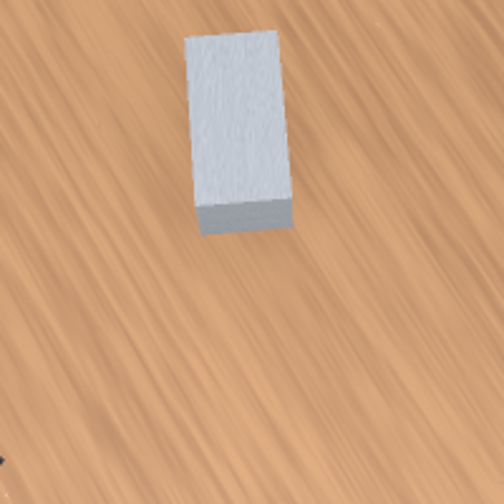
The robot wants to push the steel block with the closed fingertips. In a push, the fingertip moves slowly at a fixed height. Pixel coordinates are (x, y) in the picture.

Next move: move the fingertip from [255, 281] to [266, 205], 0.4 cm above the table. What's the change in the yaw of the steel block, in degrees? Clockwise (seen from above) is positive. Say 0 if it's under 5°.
-12

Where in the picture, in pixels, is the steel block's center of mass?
[239, 132]

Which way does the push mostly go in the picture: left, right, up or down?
up
